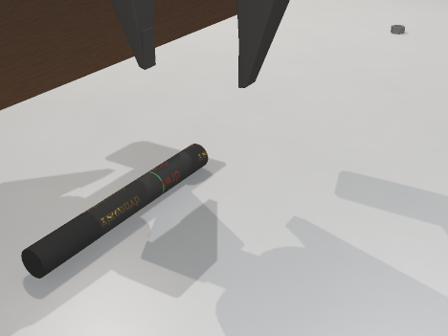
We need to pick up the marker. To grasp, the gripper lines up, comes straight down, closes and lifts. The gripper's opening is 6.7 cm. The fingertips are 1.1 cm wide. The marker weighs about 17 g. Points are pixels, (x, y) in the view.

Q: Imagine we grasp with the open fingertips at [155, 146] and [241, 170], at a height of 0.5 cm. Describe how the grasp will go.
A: It's held firmly, and lifts cleanly.
